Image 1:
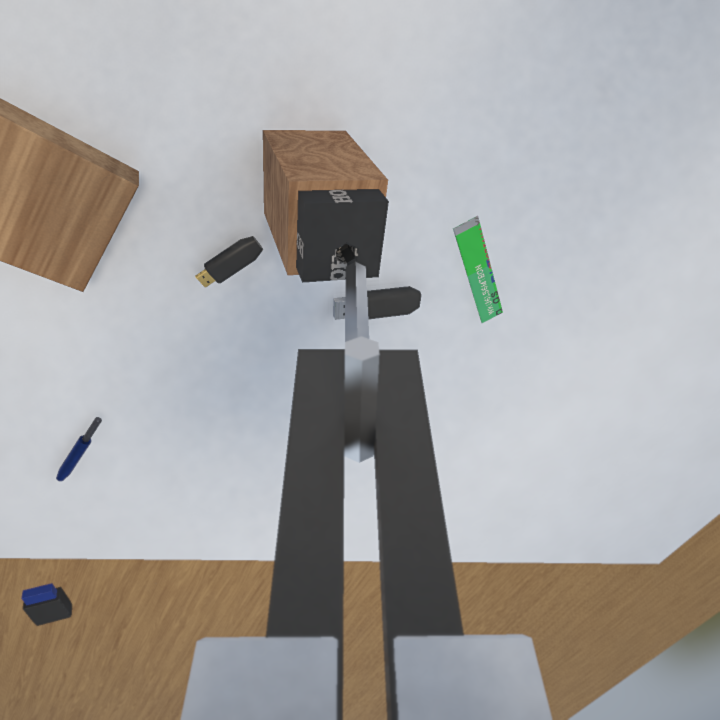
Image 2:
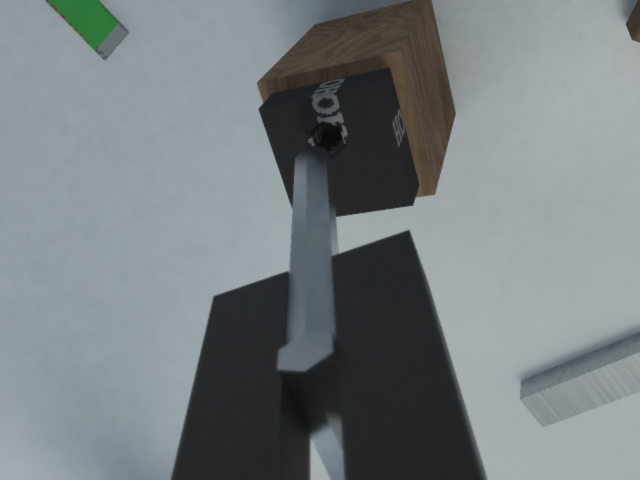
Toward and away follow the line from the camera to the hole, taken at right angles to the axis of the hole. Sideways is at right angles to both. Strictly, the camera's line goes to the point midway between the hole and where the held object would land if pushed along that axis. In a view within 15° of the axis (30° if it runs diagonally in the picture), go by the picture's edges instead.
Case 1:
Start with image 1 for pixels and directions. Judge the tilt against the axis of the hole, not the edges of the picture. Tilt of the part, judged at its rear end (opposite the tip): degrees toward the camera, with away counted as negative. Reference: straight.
8°

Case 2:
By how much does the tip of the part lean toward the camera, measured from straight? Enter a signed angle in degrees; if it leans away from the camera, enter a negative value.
-8°

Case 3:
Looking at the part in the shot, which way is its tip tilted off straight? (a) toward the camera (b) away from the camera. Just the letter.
b

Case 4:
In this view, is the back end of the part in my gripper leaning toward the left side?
Yes

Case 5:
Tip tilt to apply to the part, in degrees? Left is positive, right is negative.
+14°

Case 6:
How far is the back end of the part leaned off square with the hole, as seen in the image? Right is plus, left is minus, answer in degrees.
-14°

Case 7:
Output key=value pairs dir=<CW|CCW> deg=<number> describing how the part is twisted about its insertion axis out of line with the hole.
dir=CCW deg=4

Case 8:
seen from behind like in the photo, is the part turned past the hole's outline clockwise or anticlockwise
anticlockwise

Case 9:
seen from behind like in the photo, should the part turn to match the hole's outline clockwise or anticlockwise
clockwise
